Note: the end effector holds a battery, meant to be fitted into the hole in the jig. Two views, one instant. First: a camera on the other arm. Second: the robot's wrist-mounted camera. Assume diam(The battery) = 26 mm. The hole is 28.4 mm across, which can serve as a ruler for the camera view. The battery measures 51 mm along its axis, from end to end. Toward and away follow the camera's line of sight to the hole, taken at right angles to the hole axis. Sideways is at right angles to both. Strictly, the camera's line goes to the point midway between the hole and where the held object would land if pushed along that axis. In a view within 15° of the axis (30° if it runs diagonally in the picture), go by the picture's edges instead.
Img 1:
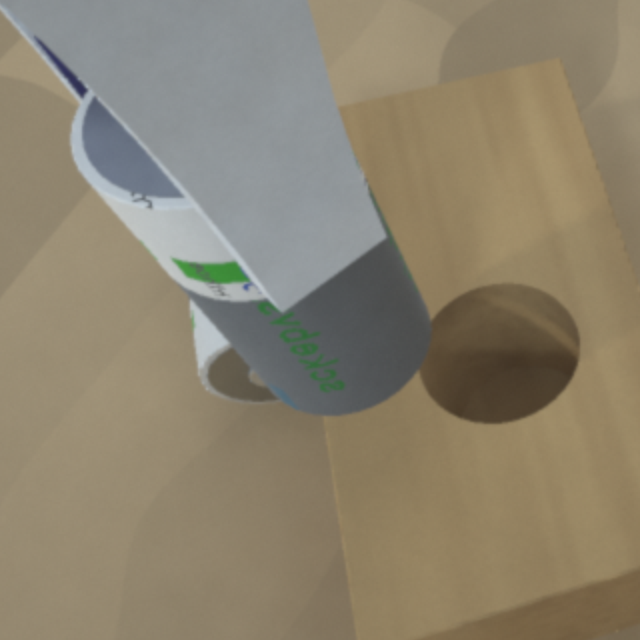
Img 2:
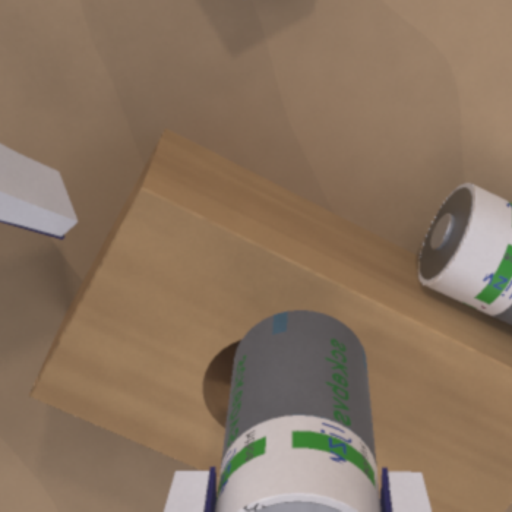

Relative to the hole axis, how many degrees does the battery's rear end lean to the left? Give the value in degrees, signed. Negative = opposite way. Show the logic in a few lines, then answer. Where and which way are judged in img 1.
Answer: Tip at [346, 340]
10 mm back along its center line: [324, 306]
If it were straight, that would be at [324, 306]
The difference has a component of 0.0 px to the left
At about 7.3 px/mm, that's 0.0 / 7.3 = 0.0 mm
Its rear end leans asin(0.0 / 10) = 0° that way
Answer: 0

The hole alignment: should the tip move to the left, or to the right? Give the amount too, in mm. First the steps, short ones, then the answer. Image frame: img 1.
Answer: Tip at [346, 340], hole at [499, 350]
Gap along the axis ≈ 19.3 mm
Pushed straight in, it lands at [382, 396]
Its miss has a component of 124.8 px to the left
Scale that way ≈ 5.95 px/mm
Offset = 124.8 / 5.95 = 21.0 mm
Answer: Right, 21.0 mm
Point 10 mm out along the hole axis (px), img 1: [488, 321]
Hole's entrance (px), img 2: [266, 389]
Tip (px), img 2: [300, 366]
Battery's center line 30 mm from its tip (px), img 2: [299, 471]
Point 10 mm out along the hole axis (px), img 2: [264, 418]
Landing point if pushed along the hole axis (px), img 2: [301, 313]

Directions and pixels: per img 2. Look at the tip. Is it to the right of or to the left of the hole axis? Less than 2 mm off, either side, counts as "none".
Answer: Right

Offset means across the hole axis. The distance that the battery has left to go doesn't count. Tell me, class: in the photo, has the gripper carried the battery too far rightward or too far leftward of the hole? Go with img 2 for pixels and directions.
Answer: It has carried it too far rightward.
